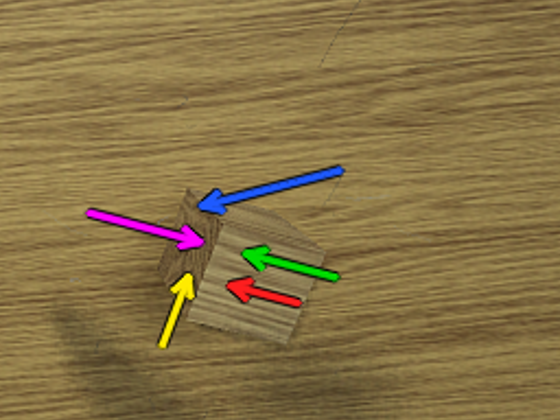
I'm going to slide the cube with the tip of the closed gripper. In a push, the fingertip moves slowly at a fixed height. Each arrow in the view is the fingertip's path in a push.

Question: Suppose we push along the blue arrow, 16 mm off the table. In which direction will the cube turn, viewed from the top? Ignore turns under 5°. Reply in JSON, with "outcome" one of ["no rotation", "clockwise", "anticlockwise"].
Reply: {"outcome": "anticlockwise"}

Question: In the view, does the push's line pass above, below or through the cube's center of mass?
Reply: Above it

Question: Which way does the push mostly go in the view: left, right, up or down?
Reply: left
